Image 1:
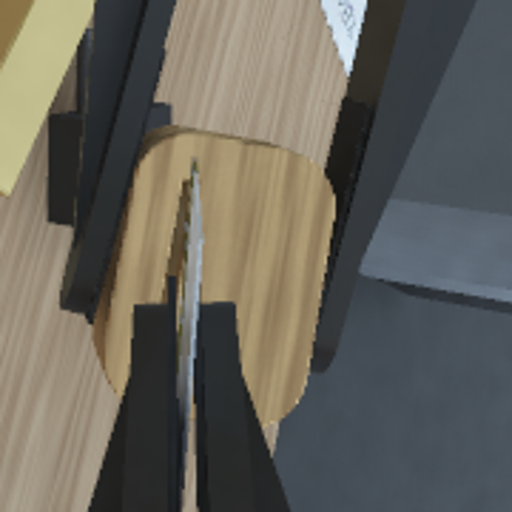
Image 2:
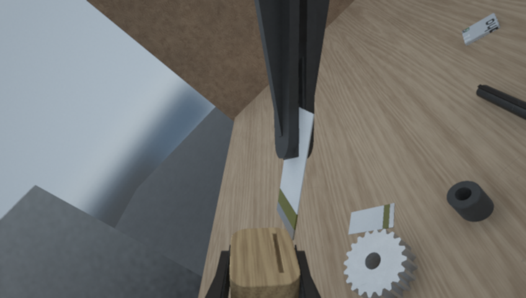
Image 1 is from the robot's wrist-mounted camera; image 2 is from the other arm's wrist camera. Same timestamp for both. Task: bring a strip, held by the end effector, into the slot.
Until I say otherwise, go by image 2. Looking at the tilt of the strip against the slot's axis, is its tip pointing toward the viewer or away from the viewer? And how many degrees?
6.6 deg toward
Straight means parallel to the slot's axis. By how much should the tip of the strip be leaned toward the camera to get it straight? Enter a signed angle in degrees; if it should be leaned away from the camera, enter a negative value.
-6.6°
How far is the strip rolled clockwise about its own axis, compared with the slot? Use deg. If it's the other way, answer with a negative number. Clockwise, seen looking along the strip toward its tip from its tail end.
-6.7
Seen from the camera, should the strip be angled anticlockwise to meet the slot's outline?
No
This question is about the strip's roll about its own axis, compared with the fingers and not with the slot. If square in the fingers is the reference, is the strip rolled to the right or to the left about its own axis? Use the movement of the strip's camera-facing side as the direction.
left
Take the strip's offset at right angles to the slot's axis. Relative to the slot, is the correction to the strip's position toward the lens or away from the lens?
Away from the lens
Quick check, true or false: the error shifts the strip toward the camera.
True
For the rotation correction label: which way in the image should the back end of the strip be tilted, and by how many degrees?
Left, 6.3°
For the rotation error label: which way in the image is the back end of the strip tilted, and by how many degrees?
Right, 6.3°
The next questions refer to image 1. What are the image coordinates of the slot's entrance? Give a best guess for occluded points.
(172, 277)
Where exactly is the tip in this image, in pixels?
(186, 256)
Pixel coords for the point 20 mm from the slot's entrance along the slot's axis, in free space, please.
(196, 306)
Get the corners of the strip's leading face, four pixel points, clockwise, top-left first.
(191, 160), (197, 160), (182, 354), (176, 353)
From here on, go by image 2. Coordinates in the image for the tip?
(284, 223)
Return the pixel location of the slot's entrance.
(277, 250)
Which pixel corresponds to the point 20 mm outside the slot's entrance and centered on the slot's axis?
(278, 209)
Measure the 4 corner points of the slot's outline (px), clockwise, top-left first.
(272, 233), (276, 233), (284, 272), (279, 272)
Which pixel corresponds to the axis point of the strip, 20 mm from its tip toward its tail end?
(291, 175)
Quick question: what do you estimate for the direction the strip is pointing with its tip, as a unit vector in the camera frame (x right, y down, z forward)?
[-0.12, 0.96, 0.25]
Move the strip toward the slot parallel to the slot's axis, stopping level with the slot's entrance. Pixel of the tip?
(283, 258)
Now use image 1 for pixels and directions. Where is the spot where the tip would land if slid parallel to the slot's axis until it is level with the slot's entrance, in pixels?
(167, 236)
